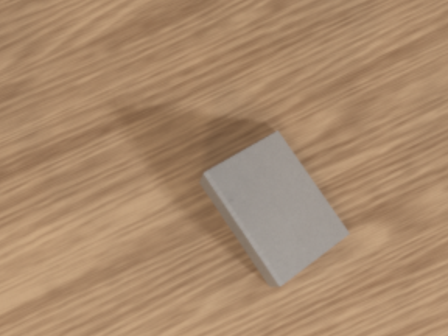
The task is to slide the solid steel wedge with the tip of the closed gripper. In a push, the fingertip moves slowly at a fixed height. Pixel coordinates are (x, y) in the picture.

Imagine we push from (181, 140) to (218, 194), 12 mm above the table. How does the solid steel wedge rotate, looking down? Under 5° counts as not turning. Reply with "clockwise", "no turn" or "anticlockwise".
anticlockwise
